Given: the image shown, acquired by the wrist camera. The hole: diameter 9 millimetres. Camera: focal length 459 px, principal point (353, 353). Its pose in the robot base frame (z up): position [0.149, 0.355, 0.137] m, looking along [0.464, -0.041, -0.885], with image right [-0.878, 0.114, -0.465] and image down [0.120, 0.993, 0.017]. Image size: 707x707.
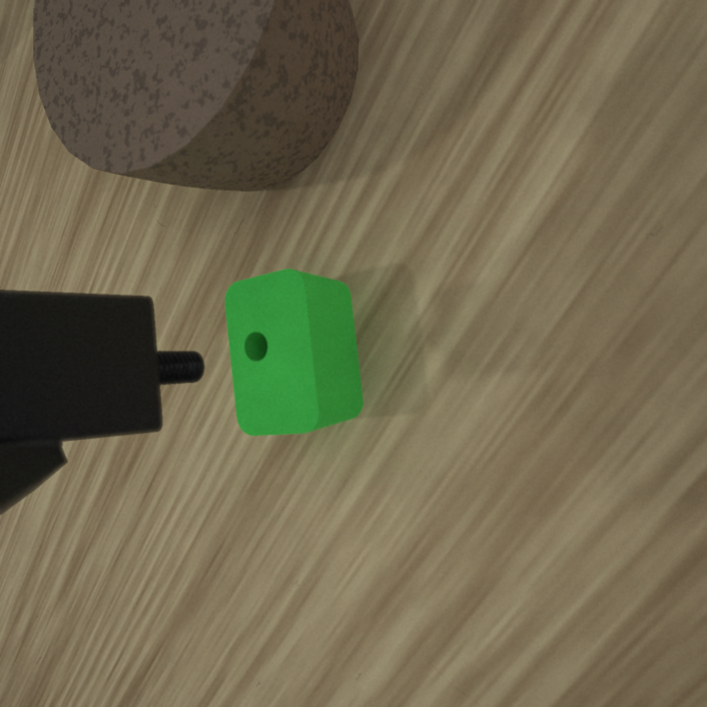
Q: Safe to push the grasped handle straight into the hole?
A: Not yet. Swing the grasped handle's back end 4° towards the camera, pivoting on its tip. Shift the grasped handle 5.0 mm up in the image and 3.1 mm away from the camera. Then slide it straight in.
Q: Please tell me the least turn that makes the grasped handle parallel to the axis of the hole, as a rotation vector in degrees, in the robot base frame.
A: [-1, -4, 0]
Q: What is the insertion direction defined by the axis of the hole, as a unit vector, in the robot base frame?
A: [0.00, 0.00, -1.00]
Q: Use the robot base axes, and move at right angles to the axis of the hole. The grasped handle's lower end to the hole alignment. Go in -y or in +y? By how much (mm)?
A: 5.2 mm -y
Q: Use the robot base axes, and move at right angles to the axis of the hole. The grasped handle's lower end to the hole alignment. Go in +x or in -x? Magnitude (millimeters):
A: 2.6 mm +x
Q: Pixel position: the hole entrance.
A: (255, 346)
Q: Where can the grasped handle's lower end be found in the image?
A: (194, 366)
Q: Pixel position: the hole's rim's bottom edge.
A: (256, 361)
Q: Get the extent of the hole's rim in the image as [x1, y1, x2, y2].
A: [244, 331, 267, 361]
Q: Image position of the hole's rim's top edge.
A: (255, 331)
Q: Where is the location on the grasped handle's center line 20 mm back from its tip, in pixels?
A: (115, 369)
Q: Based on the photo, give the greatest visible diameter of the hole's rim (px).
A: 30
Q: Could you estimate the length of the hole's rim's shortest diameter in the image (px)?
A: 23
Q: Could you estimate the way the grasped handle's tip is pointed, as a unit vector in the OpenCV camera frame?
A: [0.53, 0.00, 0.85]
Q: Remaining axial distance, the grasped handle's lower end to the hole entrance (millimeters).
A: 27.0 mm
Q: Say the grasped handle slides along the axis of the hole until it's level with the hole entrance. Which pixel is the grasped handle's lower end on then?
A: (264, 362)
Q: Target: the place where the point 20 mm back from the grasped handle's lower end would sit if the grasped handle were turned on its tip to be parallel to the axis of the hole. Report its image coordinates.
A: (120, 370)
